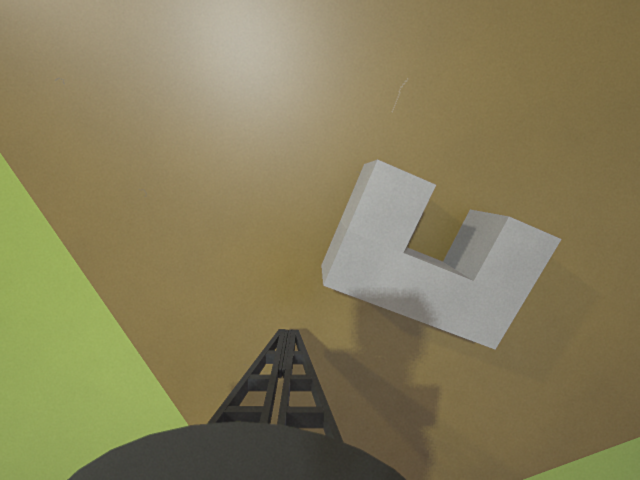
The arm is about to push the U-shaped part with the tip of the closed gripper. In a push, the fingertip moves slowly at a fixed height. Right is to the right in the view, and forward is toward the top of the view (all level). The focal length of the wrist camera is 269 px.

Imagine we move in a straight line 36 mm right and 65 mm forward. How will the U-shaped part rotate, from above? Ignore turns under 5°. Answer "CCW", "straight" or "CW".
CW

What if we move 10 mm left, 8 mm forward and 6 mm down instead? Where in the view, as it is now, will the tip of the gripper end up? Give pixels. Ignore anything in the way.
[267, 310]
